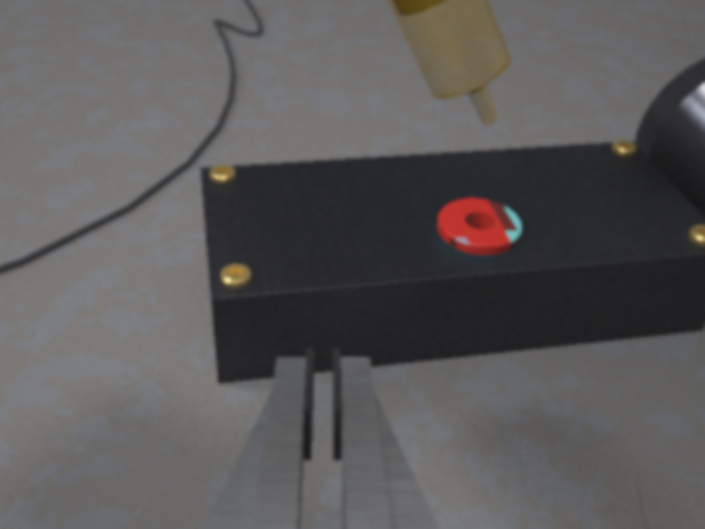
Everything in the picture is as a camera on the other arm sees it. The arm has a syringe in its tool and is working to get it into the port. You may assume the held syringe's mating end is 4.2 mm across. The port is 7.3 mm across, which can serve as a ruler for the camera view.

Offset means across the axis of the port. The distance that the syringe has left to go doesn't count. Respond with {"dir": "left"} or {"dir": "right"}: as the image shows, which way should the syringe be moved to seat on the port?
{"dir": "right"}

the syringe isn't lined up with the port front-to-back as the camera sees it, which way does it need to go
back, away from the camera
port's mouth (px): [480, 220]
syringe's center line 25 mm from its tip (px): [443, 13]
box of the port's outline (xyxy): [464, 211, 495, 230]
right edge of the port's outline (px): [495, 223]
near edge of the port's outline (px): [478, 229]
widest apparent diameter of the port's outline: 32 px
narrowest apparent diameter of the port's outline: 18 px
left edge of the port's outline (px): [464, 218]
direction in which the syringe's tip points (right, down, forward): [0.46, 0.78, 0.42]
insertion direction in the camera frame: [-0.04, 0.80, 0.60]
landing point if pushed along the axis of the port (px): [473, 224]
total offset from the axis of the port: 2 mm
